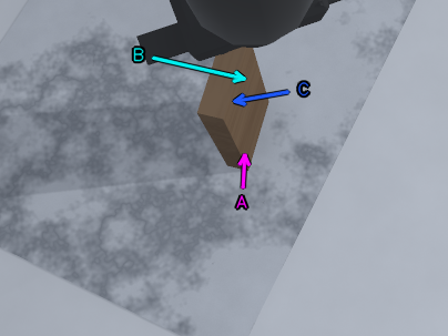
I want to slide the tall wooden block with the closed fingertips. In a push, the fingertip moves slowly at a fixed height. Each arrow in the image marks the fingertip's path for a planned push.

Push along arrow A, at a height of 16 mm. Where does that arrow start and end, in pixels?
From (243, 187) to (244, 155)

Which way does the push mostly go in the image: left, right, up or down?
up

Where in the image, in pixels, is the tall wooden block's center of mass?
(237, 106)

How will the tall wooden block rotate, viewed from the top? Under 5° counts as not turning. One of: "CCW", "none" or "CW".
none
